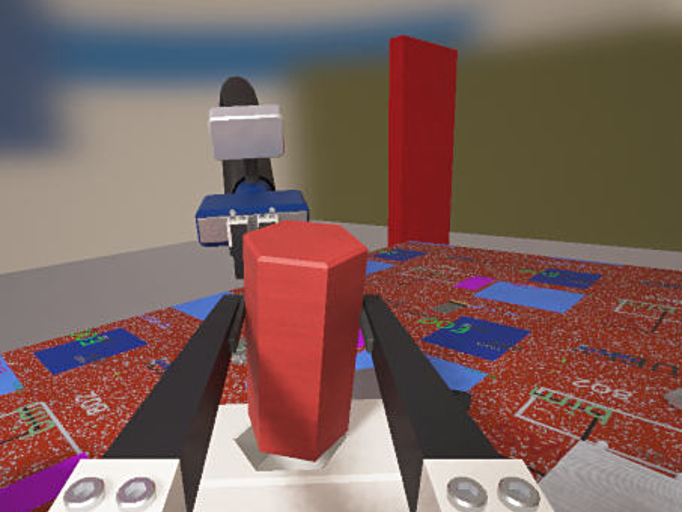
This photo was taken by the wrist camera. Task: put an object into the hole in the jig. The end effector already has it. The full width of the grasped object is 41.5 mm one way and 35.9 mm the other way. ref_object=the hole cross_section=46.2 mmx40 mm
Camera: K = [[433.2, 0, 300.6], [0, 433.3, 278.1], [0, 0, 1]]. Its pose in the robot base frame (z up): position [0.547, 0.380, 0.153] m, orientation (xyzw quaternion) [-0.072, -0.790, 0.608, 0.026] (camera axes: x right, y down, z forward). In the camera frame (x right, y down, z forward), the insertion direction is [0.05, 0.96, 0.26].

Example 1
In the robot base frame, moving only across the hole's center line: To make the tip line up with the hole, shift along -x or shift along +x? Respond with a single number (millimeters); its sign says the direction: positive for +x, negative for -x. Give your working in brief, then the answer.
Move right ≈ -2.7 mm, along [-1.00, 0.10, 0.00]
Move to the far side ≈ 0.7 mm, along [-0.10, -1.00, 0.00]
x: -2.7 × -1.0 + 0.7 × -0.1 = 2.6 mm
So: 2.6
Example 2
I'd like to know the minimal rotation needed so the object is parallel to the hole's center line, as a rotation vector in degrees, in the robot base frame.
[12, 3, 0]
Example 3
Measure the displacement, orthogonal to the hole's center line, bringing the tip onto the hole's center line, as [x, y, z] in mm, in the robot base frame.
[2.6, -1.0, 0.0]
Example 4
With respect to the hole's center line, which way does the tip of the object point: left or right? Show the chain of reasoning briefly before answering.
Tip at (296, 423)
50 mm back along its center line: (301, 318)
If it were straight, that would be at (290, 306)
The difference has a component of 9.4 px right
At about 2.74 px/mm, that's 9.4 / 2.74 = 3.4 mm
Its back end leans asin(3.4 / 50) = 4° that way, so its tip points left
So: Left
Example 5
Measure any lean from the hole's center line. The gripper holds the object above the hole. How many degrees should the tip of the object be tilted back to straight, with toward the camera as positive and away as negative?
+12°
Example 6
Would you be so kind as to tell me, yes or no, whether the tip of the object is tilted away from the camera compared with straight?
Yes
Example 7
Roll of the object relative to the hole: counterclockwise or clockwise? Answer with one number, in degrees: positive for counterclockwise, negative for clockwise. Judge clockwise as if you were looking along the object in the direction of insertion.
-11
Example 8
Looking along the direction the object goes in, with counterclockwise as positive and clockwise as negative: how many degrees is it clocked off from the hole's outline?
-11°
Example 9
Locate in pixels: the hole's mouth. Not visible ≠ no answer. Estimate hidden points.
(290, 435)
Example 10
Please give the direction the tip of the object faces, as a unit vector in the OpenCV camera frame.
[-0.03, 0.89, 0.45]
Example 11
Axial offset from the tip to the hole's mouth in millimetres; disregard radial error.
5.6 mm
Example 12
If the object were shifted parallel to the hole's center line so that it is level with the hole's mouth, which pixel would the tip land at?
(297, 435)
